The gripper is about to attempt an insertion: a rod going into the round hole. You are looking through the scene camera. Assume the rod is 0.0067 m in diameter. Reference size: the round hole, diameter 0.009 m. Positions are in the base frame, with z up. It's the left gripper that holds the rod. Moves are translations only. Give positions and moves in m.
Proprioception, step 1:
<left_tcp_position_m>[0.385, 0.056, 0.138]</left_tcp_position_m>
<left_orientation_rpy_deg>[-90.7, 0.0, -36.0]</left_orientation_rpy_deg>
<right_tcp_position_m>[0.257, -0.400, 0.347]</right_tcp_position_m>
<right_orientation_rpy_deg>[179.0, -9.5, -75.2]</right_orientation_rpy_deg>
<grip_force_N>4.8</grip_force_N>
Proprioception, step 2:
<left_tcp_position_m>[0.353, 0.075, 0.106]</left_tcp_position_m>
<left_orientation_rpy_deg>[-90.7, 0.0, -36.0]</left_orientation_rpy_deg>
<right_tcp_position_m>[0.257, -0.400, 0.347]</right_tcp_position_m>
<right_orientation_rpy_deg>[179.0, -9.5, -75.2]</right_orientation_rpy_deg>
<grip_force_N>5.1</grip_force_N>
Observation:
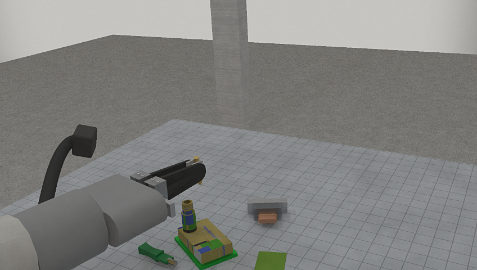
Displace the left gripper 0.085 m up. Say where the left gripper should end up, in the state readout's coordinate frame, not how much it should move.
[0.353, 0.075, 0.191]
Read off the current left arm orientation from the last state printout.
[-90.7, 0.0, -36.0]
